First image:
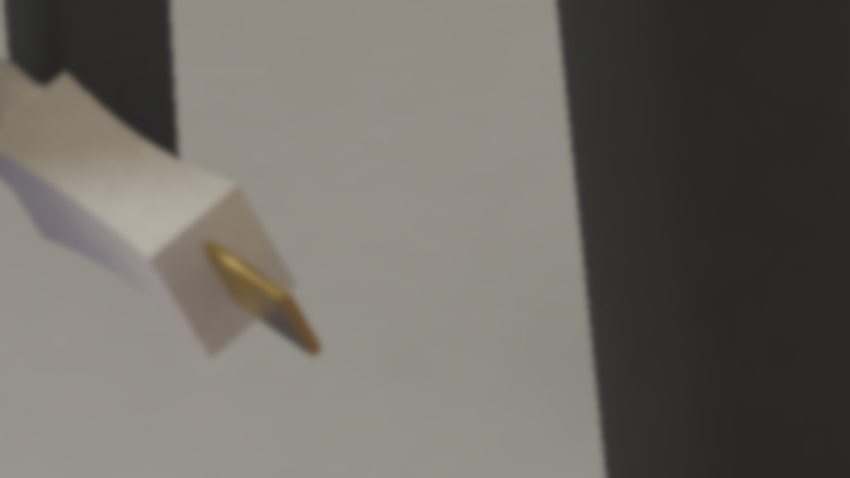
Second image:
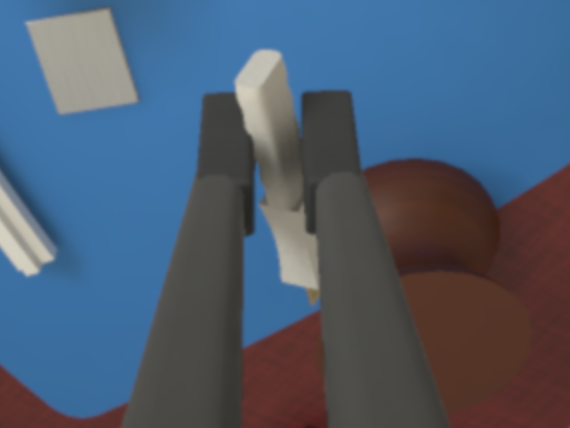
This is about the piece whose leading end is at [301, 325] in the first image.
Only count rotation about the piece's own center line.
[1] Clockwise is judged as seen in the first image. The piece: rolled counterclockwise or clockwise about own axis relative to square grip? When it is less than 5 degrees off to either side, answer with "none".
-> counterclockwise
